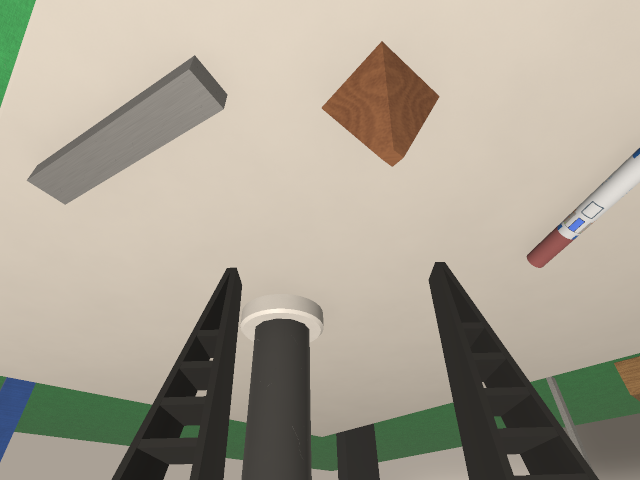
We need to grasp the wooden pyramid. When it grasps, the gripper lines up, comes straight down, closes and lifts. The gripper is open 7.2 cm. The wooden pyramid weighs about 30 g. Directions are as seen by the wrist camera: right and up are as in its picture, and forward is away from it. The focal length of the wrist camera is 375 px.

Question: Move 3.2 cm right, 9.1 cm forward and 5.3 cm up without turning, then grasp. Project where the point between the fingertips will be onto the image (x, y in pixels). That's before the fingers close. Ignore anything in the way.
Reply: (381, 174)

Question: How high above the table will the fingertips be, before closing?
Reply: 2.5 cm

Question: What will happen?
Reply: The fingers miss it, and close on air.
